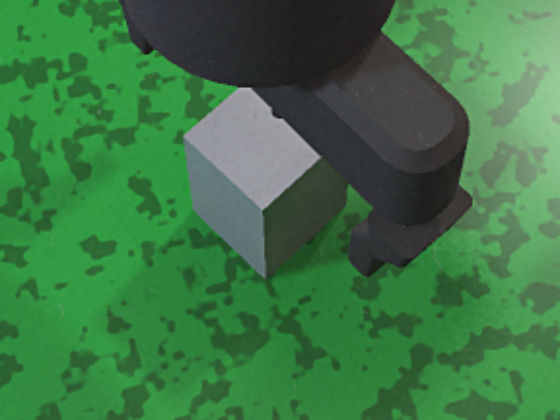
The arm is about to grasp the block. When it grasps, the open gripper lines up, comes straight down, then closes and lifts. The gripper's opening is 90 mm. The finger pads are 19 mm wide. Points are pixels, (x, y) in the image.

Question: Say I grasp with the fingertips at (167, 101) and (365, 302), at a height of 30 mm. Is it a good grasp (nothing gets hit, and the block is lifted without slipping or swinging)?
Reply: Yes
